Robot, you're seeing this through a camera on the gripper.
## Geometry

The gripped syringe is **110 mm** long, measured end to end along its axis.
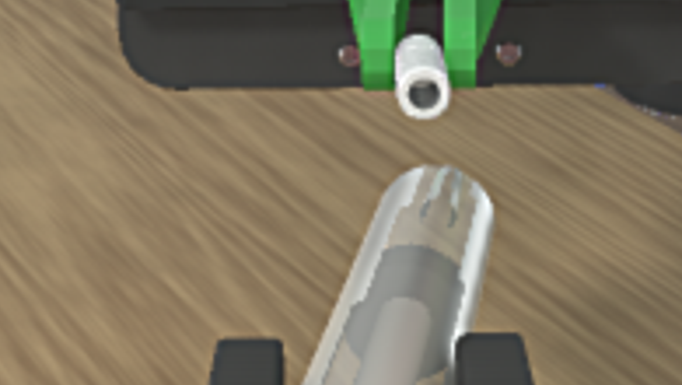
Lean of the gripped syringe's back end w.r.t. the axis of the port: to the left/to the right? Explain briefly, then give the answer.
Tip at (449, 178)
50 mm back along its center line: (404, 323)
If it were straight, that would be at (475, 316)
The difference has a component of 71.4 px to the left
At about 10.57 px/mm, that's 71.4 / 10.57 = 6.8 mm
Its back end leans asin(6.8 / 50) = 8° that way, so its tip points to the right
Final answer: Left

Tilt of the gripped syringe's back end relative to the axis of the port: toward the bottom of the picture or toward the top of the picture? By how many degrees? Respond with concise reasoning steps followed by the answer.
Tip at (449, 178)
50 mm back along its center line: (404, 323)
If it were straight, that would be at (475, 316)
The difference has a component of 8.0 px toward the bottom of the picture
At about 9.97 px/mm, that's 8.0 / 9.97 = 0.8 mm
Its back end leans asin(0.8 / 50) = 1° that way, so its tip points toward the top of the picture
Final answer: 1 degree down

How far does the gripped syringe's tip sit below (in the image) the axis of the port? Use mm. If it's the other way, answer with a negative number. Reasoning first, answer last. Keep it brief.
Tip at (449, 178), port at (424, 94)
Gap along the axis ≈ 35.2 mm
Pushed straight in, it lands at (436, 113)
Its miss has a component of 19.1 px toward the bottom of the picture
Scale that way ≈ 7.04 px/mm
Offset = 19.1 / 7.04 = 2.7 mm
Final answer: 2.7
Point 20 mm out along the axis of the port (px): (429, 127)
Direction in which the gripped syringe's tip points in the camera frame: [0.13, -0.33, 0.93]
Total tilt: 8 degrees
